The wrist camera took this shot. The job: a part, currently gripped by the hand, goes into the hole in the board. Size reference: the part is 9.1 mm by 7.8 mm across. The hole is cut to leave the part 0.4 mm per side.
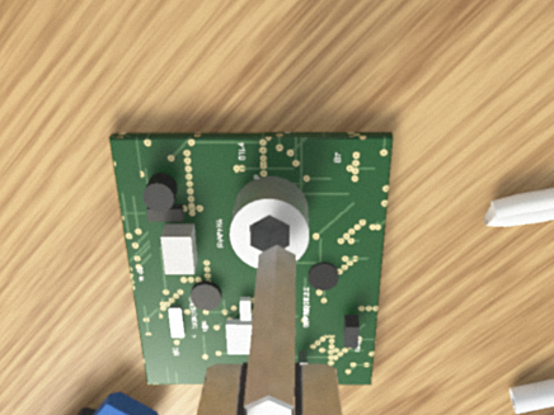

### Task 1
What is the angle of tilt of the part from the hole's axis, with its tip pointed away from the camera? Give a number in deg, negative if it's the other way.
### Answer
-1
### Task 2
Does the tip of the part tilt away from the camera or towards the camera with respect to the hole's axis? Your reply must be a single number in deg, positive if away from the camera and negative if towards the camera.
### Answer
-1
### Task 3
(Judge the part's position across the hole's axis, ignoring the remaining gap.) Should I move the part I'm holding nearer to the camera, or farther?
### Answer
I should move it nearer.
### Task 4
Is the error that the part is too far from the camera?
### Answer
Yes
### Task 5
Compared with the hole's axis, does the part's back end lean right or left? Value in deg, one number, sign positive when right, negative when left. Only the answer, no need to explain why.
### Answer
0
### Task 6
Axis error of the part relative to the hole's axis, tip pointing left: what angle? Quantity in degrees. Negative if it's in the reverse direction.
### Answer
0
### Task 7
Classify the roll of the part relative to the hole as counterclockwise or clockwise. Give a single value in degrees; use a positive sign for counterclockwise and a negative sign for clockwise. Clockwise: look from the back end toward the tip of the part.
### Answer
0
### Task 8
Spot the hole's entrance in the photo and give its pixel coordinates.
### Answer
(269, 235)
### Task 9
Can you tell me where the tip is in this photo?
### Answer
(277, 262)
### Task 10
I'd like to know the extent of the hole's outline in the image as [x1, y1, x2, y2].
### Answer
[249, 215, 289, 254]
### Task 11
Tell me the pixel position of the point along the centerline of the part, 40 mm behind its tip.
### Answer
(270, 384)
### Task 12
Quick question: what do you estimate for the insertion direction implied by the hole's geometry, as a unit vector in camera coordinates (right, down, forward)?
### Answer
[0.02, -0.59, 0.80]
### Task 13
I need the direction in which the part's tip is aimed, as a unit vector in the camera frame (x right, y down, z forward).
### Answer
[0.03, -0.60, 0.80]
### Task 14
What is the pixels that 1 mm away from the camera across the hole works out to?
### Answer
4.2
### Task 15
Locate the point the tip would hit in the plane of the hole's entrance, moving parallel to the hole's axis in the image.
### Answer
(277, 251)
